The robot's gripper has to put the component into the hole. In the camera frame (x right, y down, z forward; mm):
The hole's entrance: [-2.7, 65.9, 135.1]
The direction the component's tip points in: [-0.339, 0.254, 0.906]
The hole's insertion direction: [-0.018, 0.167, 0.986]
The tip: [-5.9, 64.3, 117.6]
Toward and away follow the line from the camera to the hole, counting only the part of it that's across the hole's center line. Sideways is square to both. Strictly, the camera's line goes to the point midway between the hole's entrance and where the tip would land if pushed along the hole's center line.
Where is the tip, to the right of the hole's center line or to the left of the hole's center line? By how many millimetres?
3.5 mm left
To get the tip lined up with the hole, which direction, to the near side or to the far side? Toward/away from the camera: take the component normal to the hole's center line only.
Near side
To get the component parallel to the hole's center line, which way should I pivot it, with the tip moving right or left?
Right
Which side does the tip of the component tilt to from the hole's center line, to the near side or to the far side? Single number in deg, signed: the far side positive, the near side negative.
6.8
